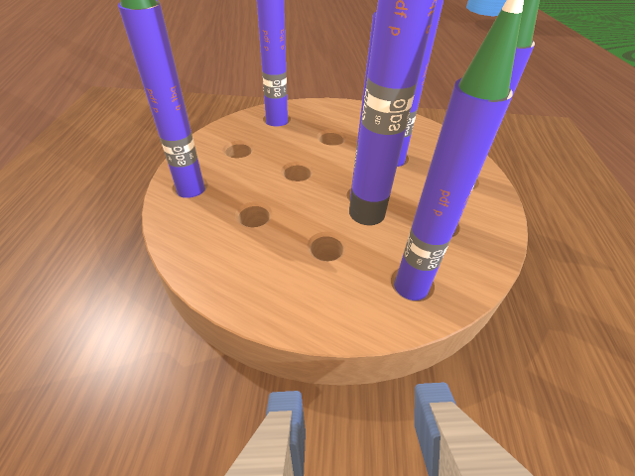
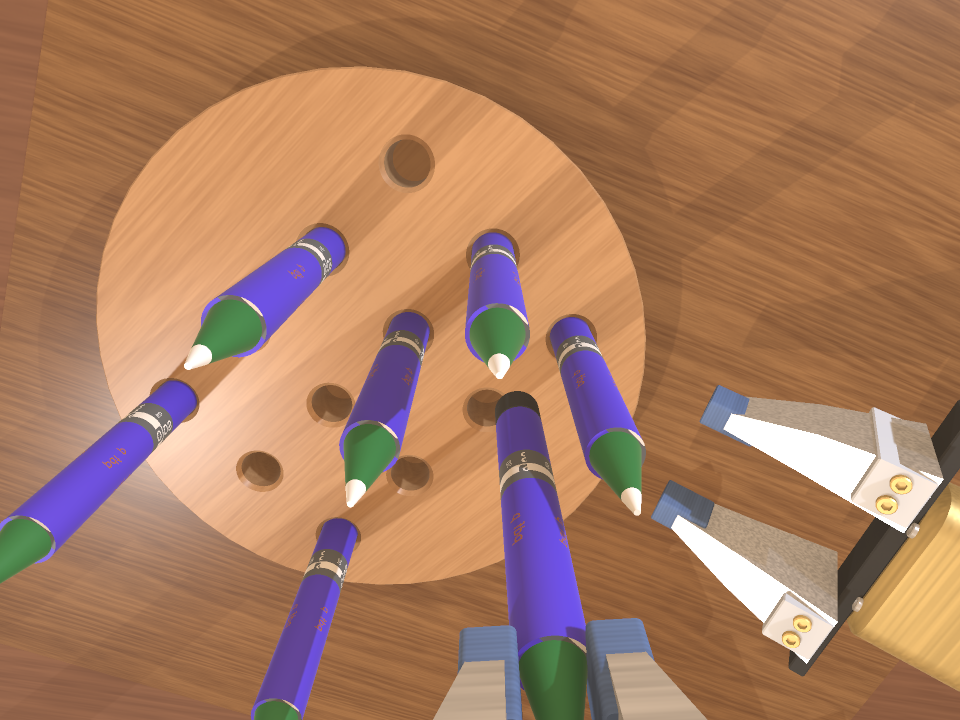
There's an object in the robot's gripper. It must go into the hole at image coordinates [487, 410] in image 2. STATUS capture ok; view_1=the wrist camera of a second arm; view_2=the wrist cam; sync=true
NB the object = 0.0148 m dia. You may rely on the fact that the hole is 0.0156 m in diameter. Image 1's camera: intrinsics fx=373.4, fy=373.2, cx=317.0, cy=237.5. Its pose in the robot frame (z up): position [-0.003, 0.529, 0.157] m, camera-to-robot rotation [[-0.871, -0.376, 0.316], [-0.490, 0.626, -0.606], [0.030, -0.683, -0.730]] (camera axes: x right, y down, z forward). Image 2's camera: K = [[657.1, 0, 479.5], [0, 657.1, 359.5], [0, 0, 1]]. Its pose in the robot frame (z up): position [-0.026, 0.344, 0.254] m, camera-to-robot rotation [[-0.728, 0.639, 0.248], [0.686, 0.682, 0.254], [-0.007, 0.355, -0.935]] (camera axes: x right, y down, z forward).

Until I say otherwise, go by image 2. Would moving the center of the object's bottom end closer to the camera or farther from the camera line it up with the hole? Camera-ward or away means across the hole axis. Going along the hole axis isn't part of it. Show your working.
Image 2: leading end at [516, 409], hole at [487, 410]
Image 1: leading end at [366, 214], hole at [327, 246]
Let g be the gap along the axis, d the offset away from image 2's camera, and s the offset to the right in image 2
s ≈ 10.5 mm
In image 2 it looks 0.0 mm out along the axis: 0.43 g + 0.9 d - 0.04 s = 0.0
In image 1 it looks 14.2 mm out along the axis: 0.67 g - 0.31 d - 0.67 s = 14.2
Solving: g = 26.1 mm, d = -12.0 mm
=> Farther
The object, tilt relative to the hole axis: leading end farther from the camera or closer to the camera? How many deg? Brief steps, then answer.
If it were straight, the object would be seen about 25° from end-on
It's seen about 25° from end-on
Its tail end leans 25 - 25 = 0°
=> 0°
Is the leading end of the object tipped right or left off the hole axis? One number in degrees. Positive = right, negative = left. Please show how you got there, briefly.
Leading end at [516, 409]
50 mm back along its center line: [527, 489]
If it were straight, that would be at [525, 489]
The difference has a component of 2.6 px right
At about 3.76 px/mm, that's 2.6 / 3.76 = 0.7 mm
Its tail end leans asin(0.7 / 50) = 1° that way, so its leading end points left
=> -1
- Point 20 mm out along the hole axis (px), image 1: [329, 215]
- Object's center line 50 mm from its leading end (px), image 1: [388, 98]
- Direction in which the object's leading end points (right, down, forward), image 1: [-0.04, 0.67, 0.74]
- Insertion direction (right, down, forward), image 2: [0.01, -0.36, 0.93]
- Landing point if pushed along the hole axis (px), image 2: [513, 380]
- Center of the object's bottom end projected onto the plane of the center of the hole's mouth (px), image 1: [359, 255]
